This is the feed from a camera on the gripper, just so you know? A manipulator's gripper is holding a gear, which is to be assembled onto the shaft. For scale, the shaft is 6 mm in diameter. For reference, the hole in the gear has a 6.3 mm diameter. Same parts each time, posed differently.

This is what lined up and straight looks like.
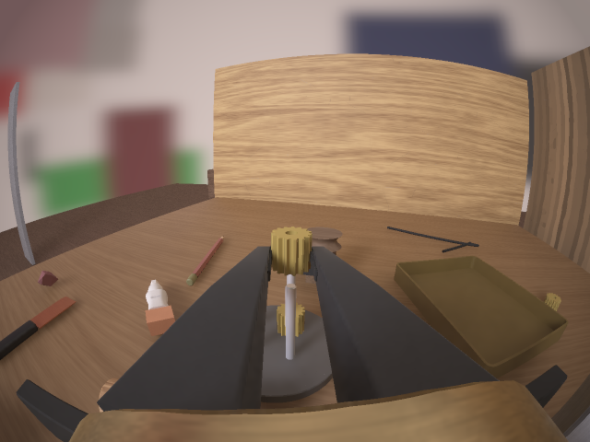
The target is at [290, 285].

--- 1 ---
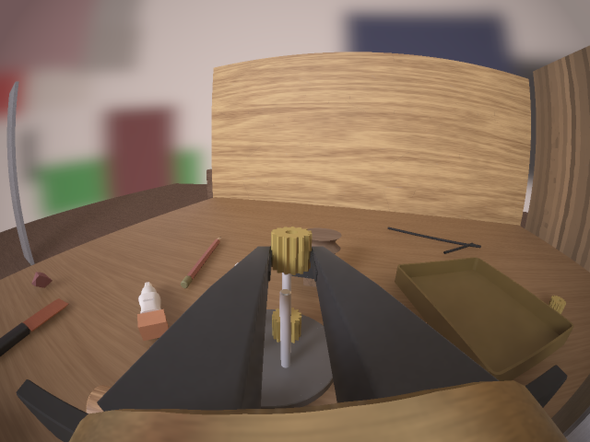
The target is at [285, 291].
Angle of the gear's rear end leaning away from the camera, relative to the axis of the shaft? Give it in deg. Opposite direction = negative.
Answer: 2
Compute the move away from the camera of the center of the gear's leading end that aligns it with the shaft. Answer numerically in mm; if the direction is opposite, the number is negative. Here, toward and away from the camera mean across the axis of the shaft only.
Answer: -8.5
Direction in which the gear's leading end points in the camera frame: [-0.02, 0.97, 0.22]
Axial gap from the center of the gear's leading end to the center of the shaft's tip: 10.2 mm

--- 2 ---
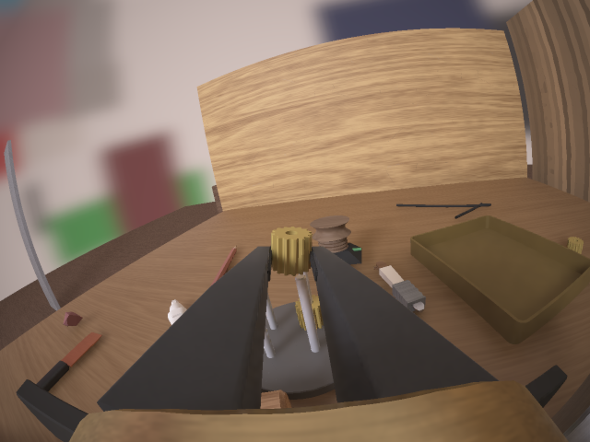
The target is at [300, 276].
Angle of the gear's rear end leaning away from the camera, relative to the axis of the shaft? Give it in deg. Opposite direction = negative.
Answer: -1
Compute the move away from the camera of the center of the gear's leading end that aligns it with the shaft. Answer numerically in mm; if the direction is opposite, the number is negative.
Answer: 0.3
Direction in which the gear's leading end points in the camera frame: [-0.02, 0.97, 0.26]
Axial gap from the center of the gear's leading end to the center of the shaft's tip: 7.1 mm

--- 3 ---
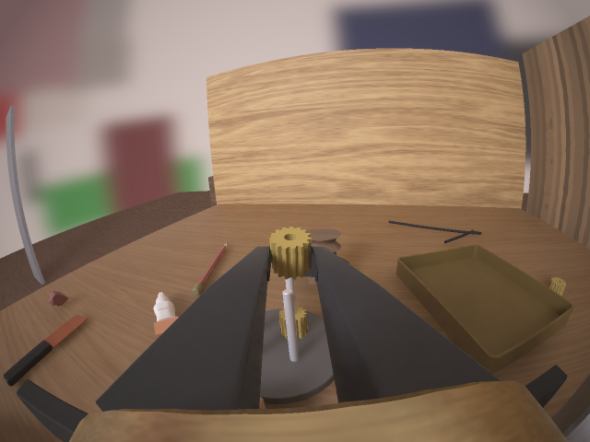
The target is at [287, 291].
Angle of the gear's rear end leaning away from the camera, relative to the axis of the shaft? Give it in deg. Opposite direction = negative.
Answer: -12
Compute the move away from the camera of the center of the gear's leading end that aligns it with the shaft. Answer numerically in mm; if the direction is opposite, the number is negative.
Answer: 1.0
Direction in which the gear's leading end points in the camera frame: [0.02, 0.89, 0.46]
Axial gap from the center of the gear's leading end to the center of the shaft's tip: 15.8 mm

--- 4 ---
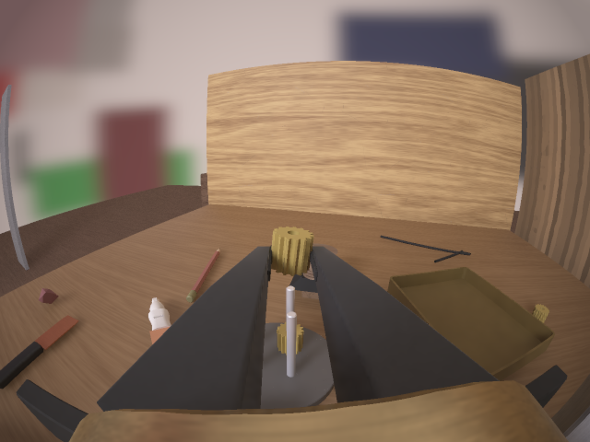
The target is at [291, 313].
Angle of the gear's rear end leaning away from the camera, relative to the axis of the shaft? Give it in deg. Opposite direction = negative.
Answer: 0
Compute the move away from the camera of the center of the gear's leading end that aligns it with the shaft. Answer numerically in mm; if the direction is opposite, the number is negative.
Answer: 0.4
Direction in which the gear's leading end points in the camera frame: [-0.11, 0.96, 0.25]
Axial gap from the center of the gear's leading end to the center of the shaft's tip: 32.0 mm

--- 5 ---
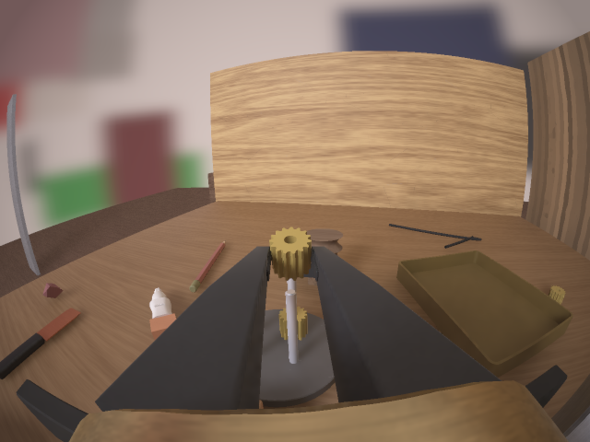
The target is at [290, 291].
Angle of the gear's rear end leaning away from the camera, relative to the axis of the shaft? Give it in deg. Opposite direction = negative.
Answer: -18
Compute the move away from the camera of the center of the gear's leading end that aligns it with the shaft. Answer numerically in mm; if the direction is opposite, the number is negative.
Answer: -3.7
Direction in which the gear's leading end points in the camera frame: [0.03, 0.83, 0.56]
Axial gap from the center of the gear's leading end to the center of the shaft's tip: 13.6 mm

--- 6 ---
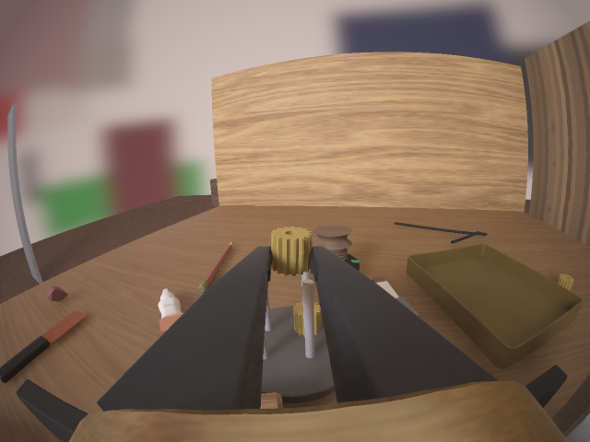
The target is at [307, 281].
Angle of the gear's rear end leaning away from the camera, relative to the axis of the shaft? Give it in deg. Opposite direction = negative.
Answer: -1
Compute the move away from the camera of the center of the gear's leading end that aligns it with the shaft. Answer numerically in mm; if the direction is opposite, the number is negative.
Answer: -0.2
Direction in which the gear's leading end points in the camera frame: [-0.02, 0.97, 0.26]
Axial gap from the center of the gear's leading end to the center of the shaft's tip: 9.2 mm

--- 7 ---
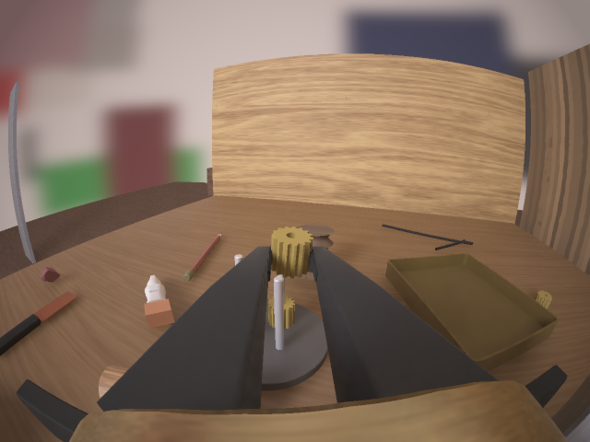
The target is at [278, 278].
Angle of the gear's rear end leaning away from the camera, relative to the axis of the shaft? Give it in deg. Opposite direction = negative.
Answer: -7
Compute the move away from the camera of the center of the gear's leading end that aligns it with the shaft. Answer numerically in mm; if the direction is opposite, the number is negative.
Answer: 8.7
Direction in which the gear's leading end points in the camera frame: [-0.08, 0.92, 0.38]
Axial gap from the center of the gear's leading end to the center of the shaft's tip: 12.2 mm
